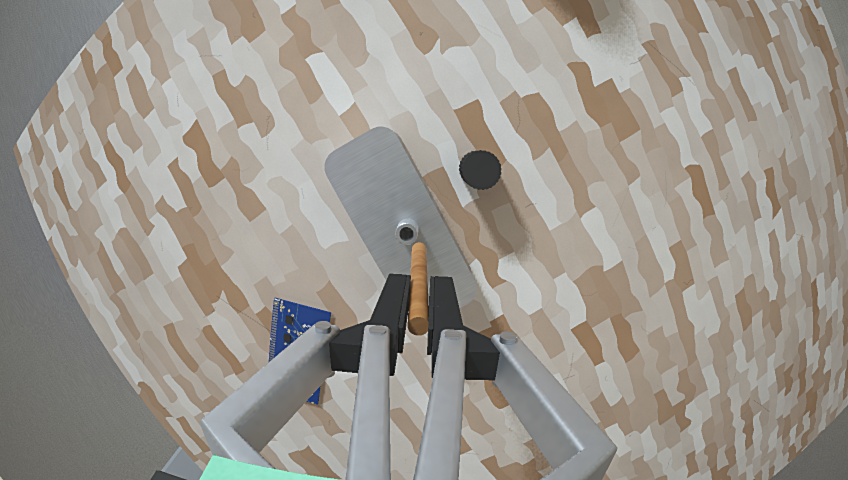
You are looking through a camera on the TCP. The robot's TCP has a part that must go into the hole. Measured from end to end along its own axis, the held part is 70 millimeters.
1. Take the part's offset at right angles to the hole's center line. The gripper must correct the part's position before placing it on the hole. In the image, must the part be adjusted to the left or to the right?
To the left

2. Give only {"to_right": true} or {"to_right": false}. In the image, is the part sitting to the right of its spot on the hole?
{"to_right": true}

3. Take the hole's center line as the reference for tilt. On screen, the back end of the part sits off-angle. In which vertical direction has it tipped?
Down

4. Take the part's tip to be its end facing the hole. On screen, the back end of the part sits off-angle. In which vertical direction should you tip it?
Up

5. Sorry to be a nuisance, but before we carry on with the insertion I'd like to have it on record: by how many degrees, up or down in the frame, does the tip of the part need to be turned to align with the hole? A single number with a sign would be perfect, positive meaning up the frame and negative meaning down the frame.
-6.4°

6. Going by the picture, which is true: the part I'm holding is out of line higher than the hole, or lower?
lower

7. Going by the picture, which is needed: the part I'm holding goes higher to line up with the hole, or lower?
higher

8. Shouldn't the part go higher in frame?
Yes
